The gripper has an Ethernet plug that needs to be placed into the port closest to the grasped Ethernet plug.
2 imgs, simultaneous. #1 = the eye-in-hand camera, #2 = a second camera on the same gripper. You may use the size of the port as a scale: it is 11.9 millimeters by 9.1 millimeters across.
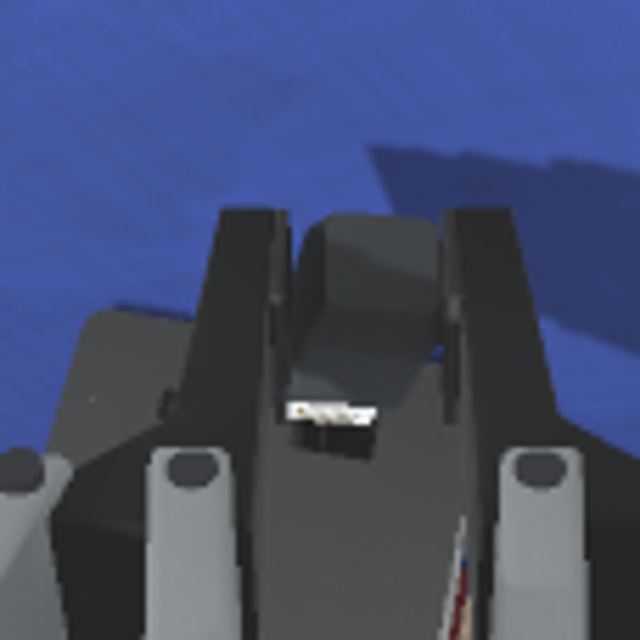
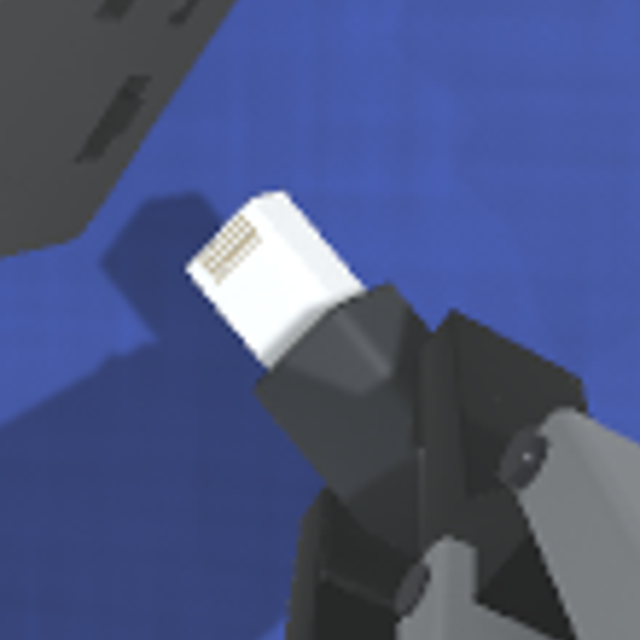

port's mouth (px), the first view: (333, 432)
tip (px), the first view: (324, 397)
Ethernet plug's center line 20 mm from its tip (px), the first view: (350, 335)
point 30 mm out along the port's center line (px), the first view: (328, 327)
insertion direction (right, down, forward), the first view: [0.01, 0.50, 0.87]
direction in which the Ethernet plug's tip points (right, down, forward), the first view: [-0.18, 0.40, 0.90]
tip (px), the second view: (232, 228)
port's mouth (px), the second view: (113, 118)
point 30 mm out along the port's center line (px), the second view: (318, 278)
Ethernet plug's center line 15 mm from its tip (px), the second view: (320, 334)
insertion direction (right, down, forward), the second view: [-0.78, -0.62, 0.05]
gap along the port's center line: 20.0 mm
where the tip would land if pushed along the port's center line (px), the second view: (94, 120)
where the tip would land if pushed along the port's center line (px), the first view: (328, 463)
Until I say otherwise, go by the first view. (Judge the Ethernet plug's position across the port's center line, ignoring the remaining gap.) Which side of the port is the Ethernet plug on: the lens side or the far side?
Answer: the lens side
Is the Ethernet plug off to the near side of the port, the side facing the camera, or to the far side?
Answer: near
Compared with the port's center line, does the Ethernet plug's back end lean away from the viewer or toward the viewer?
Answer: toward
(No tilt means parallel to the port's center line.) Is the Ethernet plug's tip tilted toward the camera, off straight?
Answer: No.
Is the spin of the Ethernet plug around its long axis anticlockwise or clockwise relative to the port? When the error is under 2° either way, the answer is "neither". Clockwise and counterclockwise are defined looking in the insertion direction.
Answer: anticlockwise
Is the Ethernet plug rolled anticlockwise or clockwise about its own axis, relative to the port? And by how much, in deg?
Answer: anticlockwise, 10°
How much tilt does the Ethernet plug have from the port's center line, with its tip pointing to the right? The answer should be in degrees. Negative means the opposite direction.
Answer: -10
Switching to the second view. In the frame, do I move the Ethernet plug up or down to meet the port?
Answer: up
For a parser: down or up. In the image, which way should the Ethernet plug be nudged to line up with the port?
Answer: up
